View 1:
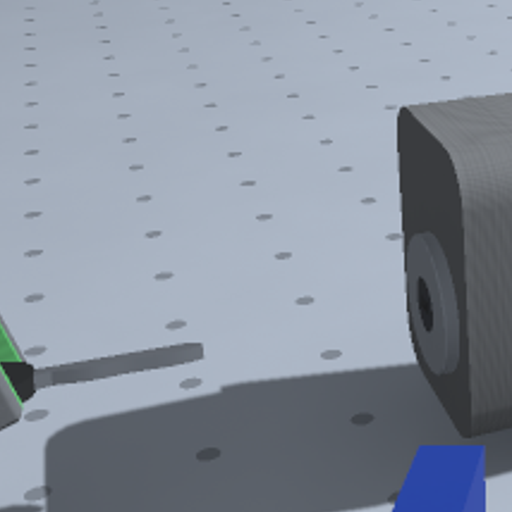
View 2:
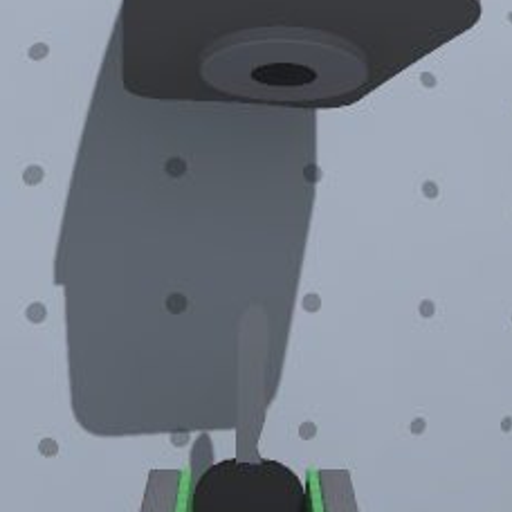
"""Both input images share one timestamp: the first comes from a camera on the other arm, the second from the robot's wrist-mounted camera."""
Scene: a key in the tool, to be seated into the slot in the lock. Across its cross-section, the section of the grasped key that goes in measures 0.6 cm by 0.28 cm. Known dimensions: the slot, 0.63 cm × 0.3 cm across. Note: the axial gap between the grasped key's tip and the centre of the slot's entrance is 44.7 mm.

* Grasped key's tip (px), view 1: (203, 350)
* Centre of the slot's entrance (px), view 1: (425, 304)
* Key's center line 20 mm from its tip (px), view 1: (94, 369)
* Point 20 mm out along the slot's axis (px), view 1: (330, 322)
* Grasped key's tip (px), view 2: (255, 304)
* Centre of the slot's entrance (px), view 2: (283, 75)
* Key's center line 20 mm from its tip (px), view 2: (252, 408)
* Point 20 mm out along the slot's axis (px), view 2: (283, 173)
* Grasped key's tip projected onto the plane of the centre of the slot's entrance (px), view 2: (258, 78)
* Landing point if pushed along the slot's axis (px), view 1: (420, 308)
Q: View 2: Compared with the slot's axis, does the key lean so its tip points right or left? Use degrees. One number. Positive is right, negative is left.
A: 1
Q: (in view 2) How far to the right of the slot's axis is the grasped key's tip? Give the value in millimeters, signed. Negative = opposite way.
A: -4.7
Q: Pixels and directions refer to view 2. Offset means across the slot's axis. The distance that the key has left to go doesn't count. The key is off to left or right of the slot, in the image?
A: Left
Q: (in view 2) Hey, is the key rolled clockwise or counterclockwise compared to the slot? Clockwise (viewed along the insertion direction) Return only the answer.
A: Counterclockwise
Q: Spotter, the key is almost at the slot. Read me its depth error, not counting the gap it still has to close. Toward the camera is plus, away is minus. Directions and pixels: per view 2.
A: -1.7 mm
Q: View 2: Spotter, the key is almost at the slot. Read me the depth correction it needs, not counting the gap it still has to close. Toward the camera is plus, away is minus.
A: +1.7 mm
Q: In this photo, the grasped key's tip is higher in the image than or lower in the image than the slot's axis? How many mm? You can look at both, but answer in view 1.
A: 0.6 mm lower
